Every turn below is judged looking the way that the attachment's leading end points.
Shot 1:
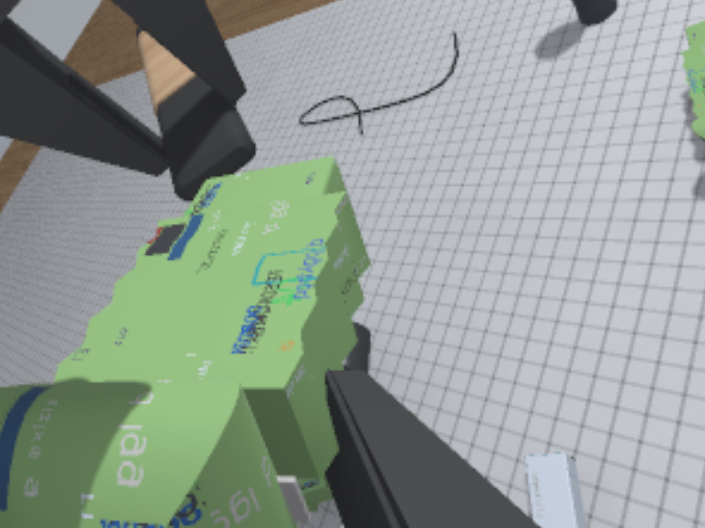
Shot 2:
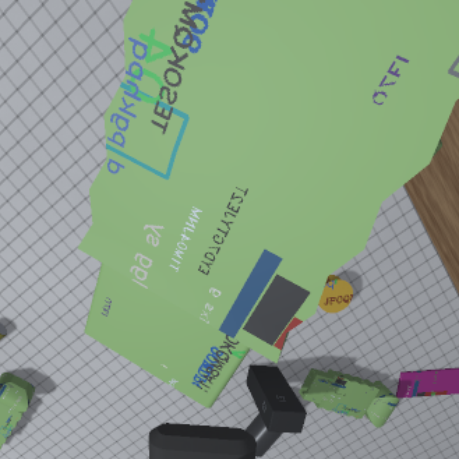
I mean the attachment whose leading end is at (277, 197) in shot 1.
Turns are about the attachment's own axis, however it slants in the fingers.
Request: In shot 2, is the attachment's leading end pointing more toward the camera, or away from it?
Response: Away

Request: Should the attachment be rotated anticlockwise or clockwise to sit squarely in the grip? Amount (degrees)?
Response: 25° clockwise
